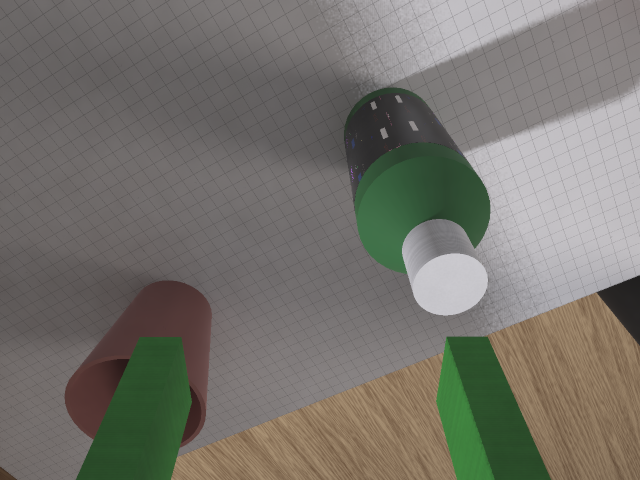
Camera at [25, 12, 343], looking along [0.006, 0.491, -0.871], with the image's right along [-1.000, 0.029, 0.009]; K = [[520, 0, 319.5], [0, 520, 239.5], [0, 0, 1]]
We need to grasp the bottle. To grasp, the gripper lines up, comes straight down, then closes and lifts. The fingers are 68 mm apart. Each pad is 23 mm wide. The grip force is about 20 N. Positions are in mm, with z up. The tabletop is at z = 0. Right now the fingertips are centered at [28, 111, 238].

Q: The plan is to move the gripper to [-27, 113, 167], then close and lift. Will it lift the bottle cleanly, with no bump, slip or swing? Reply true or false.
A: true

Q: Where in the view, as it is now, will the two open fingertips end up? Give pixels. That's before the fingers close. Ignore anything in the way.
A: [369, 238] and [544, 238]

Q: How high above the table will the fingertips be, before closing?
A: 167 mm
